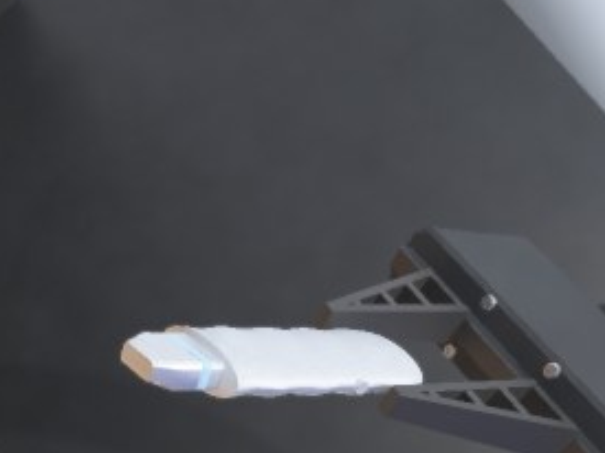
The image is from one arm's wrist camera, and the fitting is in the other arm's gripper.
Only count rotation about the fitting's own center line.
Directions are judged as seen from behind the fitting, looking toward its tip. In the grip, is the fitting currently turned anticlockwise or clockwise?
clockwise
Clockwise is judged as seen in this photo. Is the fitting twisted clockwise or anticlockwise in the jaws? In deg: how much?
anticlockwise, 16 degrees
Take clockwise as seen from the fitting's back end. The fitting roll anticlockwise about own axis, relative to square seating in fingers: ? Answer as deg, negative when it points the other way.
-16
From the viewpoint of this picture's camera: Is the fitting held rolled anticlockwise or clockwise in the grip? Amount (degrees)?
anticlockwise, 16 degrees
